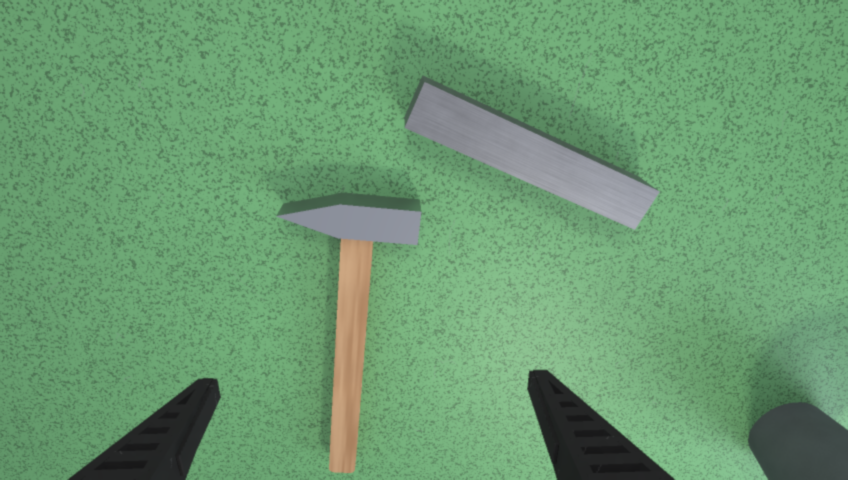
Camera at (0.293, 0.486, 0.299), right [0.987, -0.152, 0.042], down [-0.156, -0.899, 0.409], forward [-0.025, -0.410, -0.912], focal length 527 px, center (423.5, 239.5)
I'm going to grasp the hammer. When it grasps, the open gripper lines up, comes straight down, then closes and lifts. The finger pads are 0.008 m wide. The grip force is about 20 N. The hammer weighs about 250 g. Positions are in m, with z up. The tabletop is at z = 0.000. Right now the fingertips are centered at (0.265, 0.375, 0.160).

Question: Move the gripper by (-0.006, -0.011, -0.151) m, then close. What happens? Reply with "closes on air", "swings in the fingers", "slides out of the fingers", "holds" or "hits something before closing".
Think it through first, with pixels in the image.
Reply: Open fingertips: (293, 234) and (462, 231)
Their height above the table: 0.009 m
Way in: clear.
The fingers overlap it by 0.012 m from their tips.
Width at the pads: 0.046 m
Once gripped, the pads press on it about 10° from head-on.
Weight: about 250 g
Center of mass: (361, 238), 0.010 m horizontally from the middle of where it's gripped
The pads can hold that.
Answer: holds

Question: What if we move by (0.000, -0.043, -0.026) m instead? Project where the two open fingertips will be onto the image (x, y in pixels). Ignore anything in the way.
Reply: (272, 427) and (521, 420)

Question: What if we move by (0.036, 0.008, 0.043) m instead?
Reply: (297, 455) and (704, 442)

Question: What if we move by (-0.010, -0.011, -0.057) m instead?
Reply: (244, 322) and (477, 317)

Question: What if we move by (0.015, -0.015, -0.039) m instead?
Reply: (296, 346) and (545, 341)
